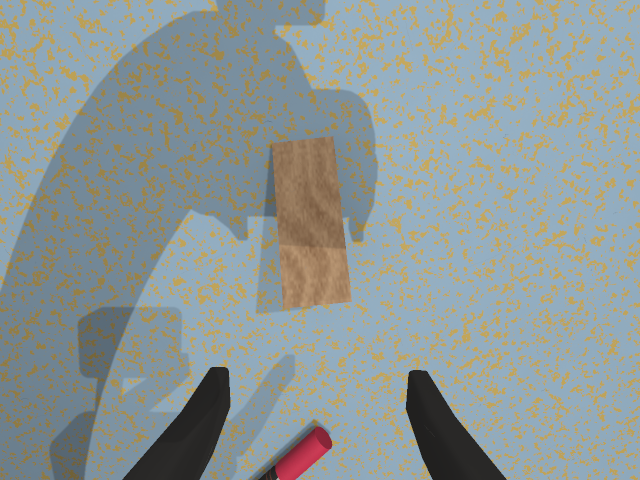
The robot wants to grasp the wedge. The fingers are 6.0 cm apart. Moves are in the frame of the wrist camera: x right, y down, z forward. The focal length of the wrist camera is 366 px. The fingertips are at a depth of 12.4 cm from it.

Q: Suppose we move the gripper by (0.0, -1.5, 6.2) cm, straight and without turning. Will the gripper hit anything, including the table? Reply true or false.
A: false

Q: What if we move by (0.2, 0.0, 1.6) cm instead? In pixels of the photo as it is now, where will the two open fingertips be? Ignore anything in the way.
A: (244, 371) and (402, 374)

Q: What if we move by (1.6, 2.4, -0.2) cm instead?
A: (277, 463) and (457, 466)

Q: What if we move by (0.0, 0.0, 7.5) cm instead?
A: (263, 332) and (374, 334)

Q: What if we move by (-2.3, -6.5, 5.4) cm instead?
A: (210, 209) and (333, 211)

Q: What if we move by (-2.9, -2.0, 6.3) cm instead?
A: (204, 298) and (321, 300)

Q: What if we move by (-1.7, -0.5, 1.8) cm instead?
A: (196, 356) and (352, 359)

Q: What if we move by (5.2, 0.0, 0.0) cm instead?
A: (381, 388) and (559, 391)
